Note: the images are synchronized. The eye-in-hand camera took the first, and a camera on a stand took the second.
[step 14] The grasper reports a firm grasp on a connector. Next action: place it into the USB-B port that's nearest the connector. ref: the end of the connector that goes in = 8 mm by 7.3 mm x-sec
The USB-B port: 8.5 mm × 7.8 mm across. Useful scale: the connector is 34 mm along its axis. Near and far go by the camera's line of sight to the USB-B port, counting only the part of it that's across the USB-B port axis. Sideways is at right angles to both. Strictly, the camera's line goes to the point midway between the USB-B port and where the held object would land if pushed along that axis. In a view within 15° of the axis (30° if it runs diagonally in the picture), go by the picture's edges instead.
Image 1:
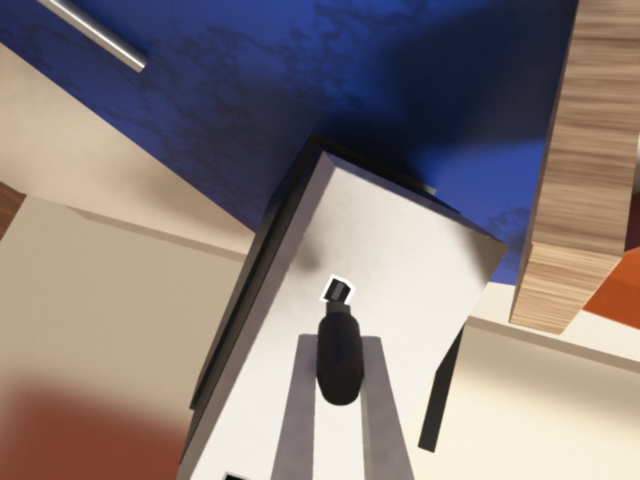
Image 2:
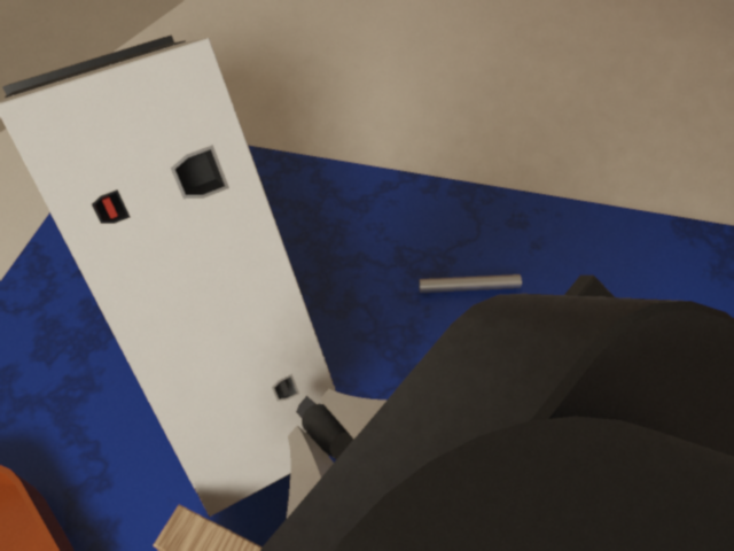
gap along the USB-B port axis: 0.0187 m

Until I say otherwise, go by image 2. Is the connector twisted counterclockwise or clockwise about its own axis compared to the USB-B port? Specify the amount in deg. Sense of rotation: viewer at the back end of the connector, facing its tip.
23.7° counterclockwise

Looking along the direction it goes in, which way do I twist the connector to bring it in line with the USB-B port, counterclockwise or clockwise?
Twist it 23.7° clockwise.
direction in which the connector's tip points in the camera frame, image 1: [0.02, -0.34, 0.94]
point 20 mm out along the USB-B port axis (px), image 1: (345,318)
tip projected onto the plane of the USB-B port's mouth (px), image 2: (291,386)
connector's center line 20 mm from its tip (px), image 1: (339,350)
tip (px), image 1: (337,313)
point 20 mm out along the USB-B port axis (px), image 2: (301,413)
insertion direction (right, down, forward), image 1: [-0.08, -0.29, 0.95]
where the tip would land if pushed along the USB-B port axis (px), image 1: (331,288)

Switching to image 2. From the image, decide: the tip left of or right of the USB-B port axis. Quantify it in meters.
0.0025 m right

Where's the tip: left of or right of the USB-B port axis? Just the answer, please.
right
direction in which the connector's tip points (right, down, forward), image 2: [-0.45, -0.19, 0.87]

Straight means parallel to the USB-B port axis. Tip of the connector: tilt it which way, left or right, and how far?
4.5° to the right

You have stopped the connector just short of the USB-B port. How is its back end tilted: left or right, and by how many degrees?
Right, 4.5°

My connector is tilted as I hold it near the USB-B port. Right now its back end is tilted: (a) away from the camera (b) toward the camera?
b

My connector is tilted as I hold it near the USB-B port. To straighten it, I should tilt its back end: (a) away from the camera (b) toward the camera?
a
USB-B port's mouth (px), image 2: (285,389)
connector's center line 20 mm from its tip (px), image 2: (327,429)
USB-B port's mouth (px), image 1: (338,292)
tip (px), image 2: (306,408)

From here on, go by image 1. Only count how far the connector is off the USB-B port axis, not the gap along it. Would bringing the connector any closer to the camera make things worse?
Yes
